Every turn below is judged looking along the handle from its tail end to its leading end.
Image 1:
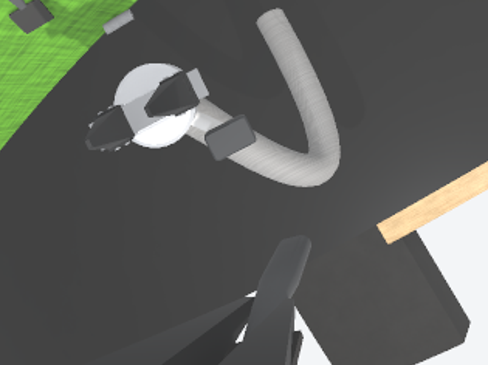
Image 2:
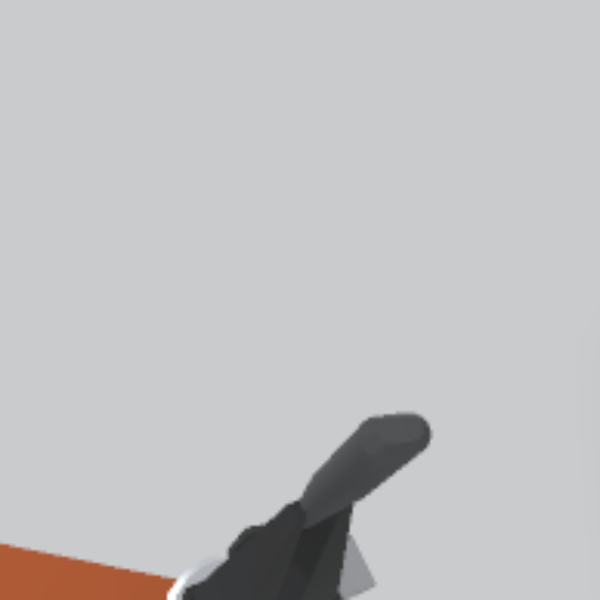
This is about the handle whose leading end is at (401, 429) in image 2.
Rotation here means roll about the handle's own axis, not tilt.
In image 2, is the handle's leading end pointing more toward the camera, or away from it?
toward
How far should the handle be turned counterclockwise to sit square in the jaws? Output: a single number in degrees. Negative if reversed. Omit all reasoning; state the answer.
-14
